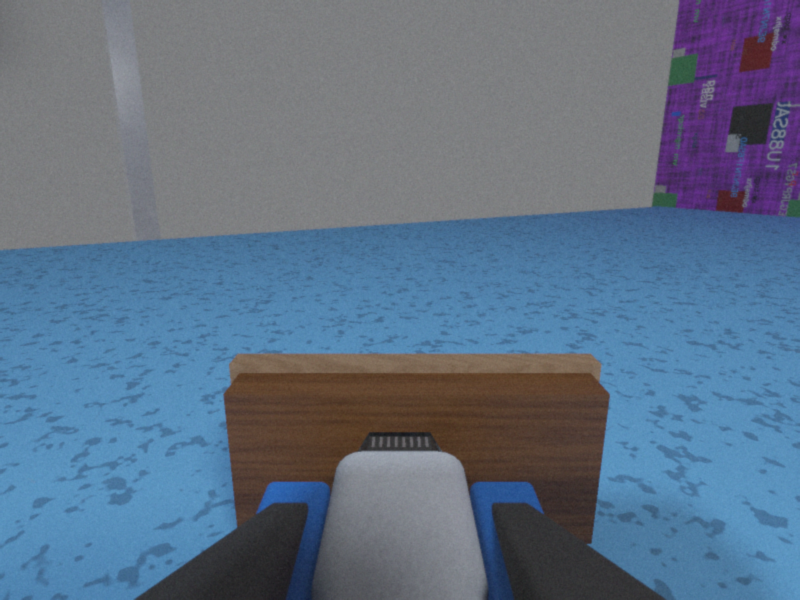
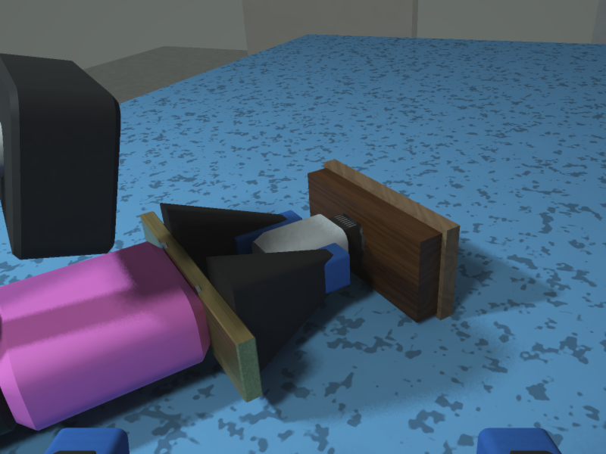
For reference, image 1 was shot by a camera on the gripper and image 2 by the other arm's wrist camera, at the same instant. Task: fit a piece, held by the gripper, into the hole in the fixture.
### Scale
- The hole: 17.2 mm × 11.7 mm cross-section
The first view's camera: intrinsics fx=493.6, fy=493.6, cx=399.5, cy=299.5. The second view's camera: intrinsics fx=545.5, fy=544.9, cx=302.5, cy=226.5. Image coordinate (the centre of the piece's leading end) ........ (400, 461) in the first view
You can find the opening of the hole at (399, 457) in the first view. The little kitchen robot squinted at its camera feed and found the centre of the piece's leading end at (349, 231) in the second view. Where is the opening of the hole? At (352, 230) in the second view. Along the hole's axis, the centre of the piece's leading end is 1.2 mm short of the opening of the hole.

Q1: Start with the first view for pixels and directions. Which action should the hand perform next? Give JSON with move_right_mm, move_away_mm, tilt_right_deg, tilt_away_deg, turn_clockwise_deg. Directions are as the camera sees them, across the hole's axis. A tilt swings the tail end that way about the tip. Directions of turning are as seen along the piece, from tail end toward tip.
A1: {"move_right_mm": -0.1, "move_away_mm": 0.0, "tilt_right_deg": 0, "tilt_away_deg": 0, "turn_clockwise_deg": 0}
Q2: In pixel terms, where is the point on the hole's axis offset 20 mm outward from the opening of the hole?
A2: (399, 529)
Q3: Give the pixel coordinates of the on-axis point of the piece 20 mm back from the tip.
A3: (400, 534)
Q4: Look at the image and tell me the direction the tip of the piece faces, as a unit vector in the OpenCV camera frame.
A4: [0.00, -0.27, 0.96]
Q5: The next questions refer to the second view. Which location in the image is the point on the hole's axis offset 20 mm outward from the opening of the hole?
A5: (310, 245)
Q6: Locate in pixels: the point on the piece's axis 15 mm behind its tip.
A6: (318, 242)
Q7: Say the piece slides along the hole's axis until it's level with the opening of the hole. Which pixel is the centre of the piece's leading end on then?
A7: (352, 230)
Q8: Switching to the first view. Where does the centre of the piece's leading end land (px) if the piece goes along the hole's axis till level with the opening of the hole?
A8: (400, 457)
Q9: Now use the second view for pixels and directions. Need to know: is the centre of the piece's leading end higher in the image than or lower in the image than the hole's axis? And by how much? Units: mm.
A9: 0 mm
